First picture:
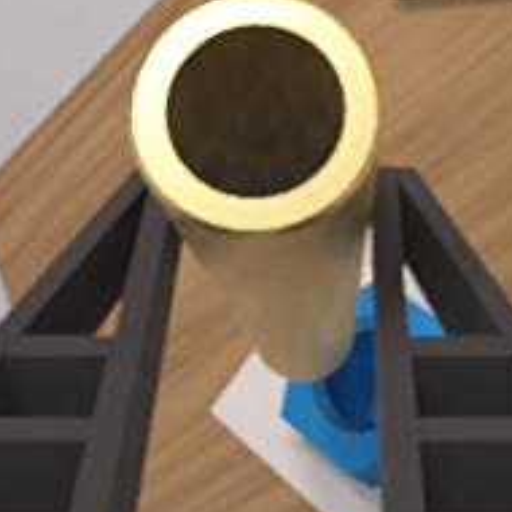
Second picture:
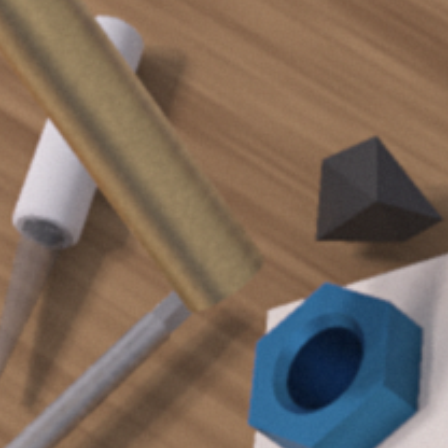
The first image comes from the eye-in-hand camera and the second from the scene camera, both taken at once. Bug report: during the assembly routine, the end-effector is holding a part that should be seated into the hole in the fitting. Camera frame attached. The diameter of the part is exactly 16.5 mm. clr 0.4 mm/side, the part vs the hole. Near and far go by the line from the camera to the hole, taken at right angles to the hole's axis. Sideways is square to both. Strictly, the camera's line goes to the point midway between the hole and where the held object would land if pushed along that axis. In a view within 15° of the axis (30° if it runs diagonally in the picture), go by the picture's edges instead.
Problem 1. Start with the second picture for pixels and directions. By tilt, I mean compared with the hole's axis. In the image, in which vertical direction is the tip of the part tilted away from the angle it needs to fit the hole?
Down
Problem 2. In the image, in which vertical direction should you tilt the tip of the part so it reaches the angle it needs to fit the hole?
Up
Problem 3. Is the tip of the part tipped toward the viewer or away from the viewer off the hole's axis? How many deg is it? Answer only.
toward, 24°
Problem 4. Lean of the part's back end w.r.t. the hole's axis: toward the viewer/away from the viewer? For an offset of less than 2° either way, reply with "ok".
away
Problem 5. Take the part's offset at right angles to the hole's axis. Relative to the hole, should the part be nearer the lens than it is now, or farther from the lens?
Nearer
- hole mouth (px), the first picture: x=364, y=372
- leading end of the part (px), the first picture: x=302, y=329
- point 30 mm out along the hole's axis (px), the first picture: x=289, y=318
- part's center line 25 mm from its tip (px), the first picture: x=299, y=310
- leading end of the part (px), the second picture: x=226, y=283
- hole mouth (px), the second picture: x=318, y=363
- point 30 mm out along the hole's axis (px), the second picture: x=218, y=287
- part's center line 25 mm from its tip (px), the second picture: x=144, y=169
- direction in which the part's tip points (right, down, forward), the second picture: [0.53, 0.77, 0.36]
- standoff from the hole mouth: 28 mm
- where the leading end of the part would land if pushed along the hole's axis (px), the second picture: x=318, y=353
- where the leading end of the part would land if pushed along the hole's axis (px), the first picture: x=372, y=378
